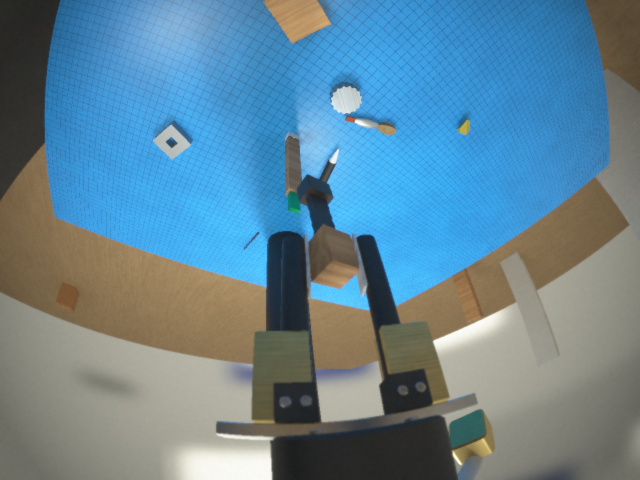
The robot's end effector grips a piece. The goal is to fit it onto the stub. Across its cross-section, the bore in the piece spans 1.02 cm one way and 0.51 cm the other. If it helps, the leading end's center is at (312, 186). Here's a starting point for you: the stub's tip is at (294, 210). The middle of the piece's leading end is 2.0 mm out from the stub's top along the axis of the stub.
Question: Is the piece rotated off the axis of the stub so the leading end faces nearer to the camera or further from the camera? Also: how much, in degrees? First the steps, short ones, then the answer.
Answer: Leading end at (312, 186)
50 mm back along its center line: (324, 229)
If it were straight, that would be at (318, 236)
The difference has a component of 5.6 px nearer to the camera
At about 0.94 px/mm, that's 5.6 / 0.94 = 6.0 mm
Its back end leans asin(6.0 / 50) = 7° that way, so its leading end points further from the camera
Answer: Further, 7°

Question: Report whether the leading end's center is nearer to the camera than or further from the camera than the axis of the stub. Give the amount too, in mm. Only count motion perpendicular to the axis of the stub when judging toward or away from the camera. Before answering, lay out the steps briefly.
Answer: Leading end at (312, 186), stub at (294, 210)
Gap along the axis ≈ 2.0 mm
Pushed straight on, it lands at (312, 185)
Its miss has a component of 24.2 px nearer to the camera
Scale that way ≈ 0.86 px/mm
Offset = 24.2 / 0.86 = 28.1 mm
Answer: Nearer, 28.1 mm

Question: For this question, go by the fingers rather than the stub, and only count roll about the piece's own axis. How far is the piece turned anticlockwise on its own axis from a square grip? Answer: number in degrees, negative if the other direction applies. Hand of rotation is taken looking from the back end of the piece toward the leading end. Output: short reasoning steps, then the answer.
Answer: Across its leading end, its midline runs from (307, 194) to (318, 179)
Square in the fingers, that would run from (312, 195) to (313, 178)
So it's rolled about 31° clockwise
Answer: -31

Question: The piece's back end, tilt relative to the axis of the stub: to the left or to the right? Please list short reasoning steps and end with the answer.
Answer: Leading end at (312, 186)
50 mm back along its center line: (324, 229)
If it were straight, that would be at (318, 236)
The difference has a component of 6.1 px to the right
At about 1.51 px/mm, that's 6.1 / 1.51 = 4.0 mm
Its back end leans asin(4.0 / 50) = 5° that way, so its leading end points to the left
Answer: Right

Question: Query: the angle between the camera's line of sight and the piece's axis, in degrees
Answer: 36°

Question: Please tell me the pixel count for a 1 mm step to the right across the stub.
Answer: 1.1

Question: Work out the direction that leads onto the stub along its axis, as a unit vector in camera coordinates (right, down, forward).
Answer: [-0.09, -0.80, 0.60]

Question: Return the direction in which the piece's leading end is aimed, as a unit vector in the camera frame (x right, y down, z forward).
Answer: [-0.17, -0.71, 0.68]
